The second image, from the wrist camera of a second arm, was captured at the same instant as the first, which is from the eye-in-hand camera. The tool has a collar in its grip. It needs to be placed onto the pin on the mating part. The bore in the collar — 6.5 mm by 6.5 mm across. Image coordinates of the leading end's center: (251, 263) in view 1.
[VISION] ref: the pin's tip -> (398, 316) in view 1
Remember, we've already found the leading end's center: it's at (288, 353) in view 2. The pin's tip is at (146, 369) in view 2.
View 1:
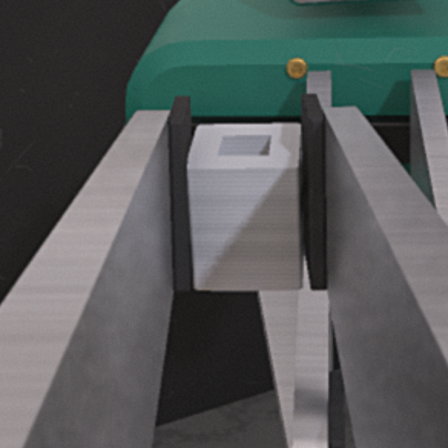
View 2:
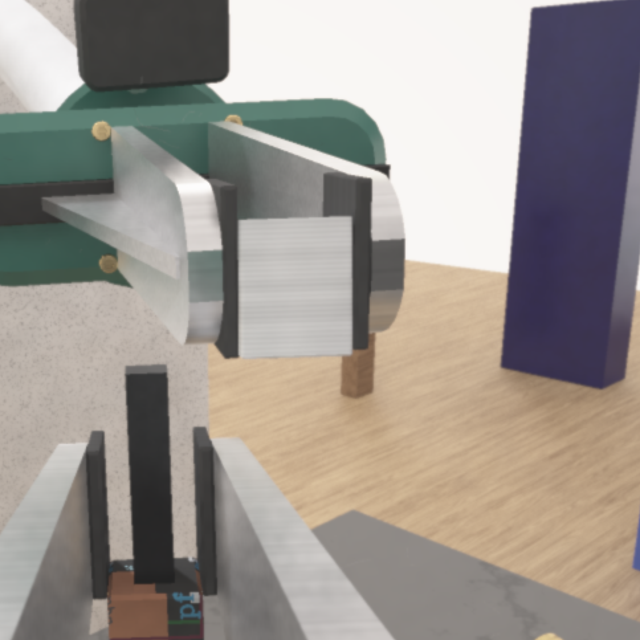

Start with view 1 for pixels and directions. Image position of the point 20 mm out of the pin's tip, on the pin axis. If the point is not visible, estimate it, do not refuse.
(398, 164)

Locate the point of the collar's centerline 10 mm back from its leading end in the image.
(247, 196)

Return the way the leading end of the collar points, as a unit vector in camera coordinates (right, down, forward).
[0.06, 0.95, 0.30]

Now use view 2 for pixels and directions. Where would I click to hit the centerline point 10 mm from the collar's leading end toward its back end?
(287, 277)

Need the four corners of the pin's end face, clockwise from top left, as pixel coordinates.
(125, 365), (166, 364), (167, 372), (124, 374)

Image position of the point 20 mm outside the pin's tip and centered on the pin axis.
(140, 228)

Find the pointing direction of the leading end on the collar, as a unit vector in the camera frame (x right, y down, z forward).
[0.03, 0.99, 0.11]

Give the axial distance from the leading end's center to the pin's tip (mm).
3.1

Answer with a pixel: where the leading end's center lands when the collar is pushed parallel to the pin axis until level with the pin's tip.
(288, 375)

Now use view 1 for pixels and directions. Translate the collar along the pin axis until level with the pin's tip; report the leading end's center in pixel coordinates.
(252, 285)

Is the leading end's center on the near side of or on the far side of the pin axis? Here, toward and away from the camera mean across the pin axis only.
far side

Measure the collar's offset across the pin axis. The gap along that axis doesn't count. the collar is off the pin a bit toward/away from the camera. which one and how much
away, 8.6 mm

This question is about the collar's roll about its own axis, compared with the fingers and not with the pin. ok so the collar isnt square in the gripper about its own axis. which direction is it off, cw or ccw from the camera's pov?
cw

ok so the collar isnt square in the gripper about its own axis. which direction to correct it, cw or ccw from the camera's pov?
ccw

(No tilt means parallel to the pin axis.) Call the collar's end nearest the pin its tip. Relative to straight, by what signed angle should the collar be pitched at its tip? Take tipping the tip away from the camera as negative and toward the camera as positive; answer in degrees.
+6°

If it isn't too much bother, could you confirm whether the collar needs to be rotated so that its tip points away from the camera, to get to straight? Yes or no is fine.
No
